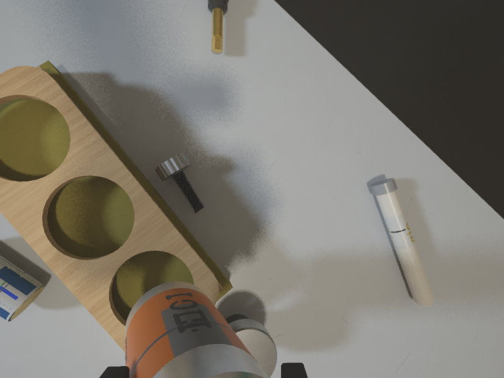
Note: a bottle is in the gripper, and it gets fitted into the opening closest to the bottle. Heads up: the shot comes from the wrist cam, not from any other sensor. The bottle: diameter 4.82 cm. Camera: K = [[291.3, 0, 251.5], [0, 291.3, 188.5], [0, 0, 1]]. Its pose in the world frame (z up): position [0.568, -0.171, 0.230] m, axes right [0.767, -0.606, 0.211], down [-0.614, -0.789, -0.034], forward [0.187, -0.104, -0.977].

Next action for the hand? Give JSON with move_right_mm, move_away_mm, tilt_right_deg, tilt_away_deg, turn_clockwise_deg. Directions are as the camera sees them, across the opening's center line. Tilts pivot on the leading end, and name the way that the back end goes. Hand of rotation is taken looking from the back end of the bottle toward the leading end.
{"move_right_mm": -14.9, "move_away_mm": -8.9, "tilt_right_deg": -12, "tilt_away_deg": 0, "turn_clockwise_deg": 0}
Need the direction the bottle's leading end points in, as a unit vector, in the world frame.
[-0.13, 0.16, -0.98]
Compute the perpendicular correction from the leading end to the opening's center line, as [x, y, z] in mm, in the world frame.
[-2.2, 17.2, 0.0]
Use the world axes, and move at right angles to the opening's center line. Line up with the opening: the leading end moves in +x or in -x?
-x
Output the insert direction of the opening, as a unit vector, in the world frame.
[0.00, 0.00, -1.00]
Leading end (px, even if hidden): (171, 322)
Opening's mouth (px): (152, 291)
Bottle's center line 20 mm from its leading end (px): (177, 339)
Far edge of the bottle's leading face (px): (161, 362)
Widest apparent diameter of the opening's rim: 87 px
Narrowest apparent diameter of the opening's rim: 80 px
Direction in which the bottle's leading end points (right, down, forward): [-0.40, -0.01, 0.91]
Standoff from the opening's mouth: 20.1 mm
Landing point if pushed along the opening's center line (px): (173, 309)
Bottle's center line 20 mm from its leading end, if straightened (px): (168, 339)
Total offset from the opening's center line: 17.4 mm
